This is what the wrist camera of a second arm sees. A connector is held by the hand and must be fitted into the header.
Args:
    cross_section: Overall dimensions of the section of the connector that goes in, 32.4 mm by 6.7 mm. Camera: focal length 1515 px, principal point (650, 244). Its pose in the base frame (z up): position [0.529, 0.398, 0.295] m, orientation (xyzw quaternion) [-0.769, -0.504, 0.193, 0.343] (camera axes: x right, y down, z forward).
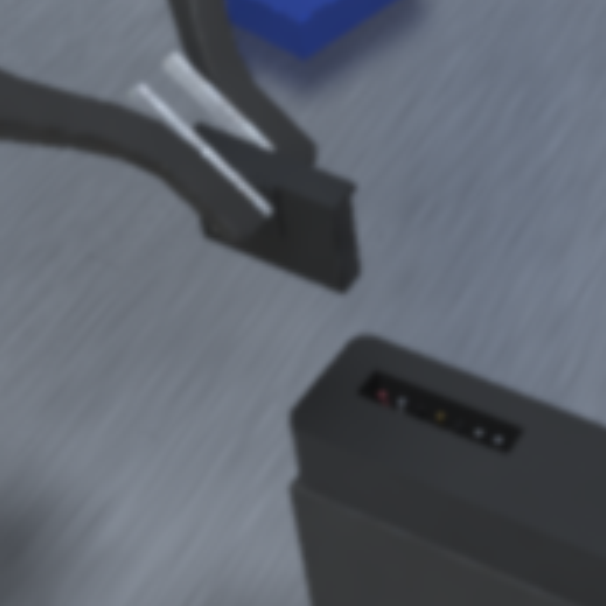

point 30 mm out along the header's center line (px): (431, 300)
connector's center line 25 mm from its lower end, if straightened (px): (265, 157)
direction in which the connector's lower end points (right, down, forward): [-0.06, 0.67, 0.74]
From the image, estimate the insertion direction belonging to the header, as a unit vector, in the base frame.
[0.00, 0.00, -1.00]
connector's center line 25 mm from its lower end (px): (265, 164)
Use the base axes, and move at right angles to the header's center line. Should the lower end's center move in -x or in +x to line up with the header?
+x
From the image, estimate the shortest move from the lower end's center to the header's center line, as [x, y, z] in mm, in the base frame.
[37.6, 18.4, 0.0]
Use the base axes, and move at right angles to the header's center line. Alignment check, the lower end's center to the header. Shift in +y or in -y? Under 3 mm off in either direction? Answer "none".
+y
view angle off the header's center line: 40°
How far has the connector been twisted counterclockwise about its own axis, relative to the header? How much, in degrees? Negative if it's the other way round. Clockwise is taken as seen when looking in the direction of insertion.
0
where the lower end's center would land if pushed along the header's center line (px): (290, 304)
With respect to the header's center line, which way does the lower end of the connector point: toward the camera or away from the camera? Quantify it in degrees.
away, 5°
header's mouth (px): (439, 411)
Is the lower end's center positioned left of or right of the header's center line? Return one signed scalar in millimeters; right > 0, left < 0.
-25.8
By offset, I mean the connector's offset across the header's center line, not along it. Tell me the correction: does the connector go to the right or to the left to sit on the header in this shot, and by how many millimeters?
To the right, 25.8 millimeters
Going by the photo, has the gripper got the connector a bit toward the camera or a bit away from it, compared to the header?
A bit away from the camera, 33.0 mm.
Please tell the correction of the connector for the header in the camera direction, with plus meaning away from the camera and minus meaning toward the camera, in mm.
-33.0 mm
